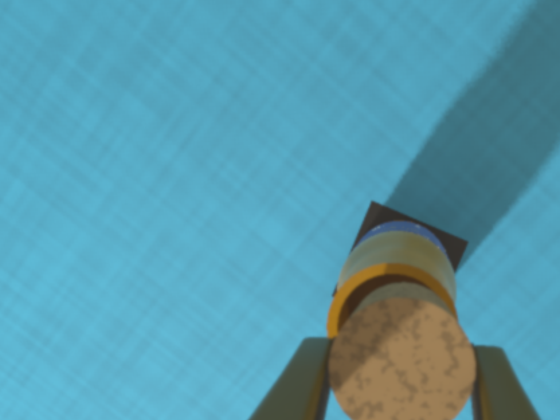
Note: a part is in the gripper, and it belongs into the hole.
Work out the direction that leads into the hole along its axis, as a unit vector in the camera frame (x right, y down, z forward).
[0.01, -0.14, 0.99]
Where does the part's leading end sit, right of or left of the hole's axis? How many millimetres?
2.9 mm right
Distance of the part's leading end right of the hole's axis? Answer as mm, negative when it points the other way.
2.9
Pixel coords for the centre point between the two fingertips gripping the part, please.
[402, 348]
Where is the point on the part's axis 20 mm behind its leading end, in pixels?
[402, 353]
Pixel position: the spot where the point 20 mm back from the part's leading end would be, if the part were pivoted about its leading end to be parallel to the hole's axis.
[402, 354]
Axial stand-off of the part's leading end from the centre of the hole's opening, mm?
Hard to tell from nearly end-on: roughly 0 to 19 mm. A look from the side would settle it.
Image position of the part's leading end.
[403, 334]
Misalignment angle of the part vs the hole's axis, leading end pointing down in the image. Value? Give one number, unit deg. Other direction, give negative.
0
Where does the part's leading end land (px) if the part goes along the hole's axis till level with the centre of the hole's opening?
[403, 327]
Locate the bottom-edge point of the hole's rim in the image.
[392, 382]
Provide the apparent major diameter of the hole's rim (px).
111
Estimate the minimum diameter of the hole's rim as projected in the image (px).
108
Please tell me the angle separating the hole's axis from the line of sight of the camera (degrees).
12
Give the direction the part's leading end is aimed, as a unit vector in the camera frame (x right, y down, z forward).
[0.01, -0.14, 0.99]
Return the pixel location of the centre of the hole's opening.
[392, 328]
